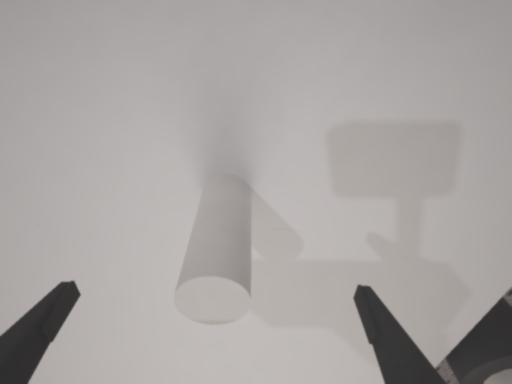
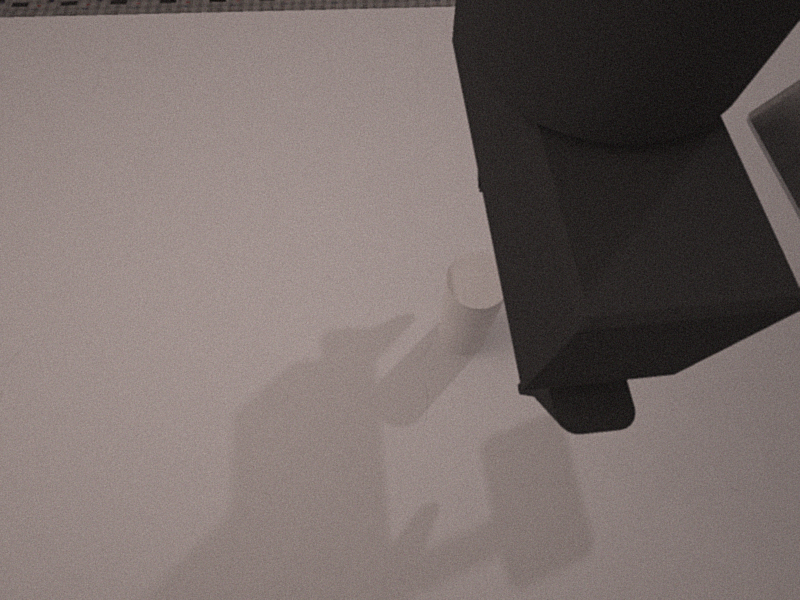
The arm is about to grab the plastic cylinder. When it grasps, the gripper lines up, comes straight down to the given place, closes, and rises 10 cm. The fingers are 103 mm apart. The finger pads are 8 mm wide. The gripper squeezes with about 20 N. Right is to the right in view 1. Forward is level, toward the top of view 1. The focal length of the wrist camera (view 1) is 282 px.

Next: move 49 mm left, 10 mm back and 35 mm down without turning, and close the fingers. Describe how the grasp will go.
A finger hits the plastic cylinder on the way in.

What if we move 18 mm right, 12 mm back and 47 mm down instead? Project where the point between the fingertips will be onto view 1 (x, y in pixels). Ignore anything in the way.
(263, 230)

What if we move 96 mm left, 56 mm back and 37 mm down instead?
(68, 300)

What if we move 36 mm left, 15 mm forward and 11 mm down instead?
(124, 239)

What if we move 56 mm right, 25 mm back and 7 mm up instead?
(360, 343)

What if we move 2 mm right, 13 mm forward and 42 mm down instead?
(229, 197)

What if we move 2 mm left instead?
(212, 289)

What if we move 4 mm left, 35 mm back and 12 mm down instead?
(217, 315)
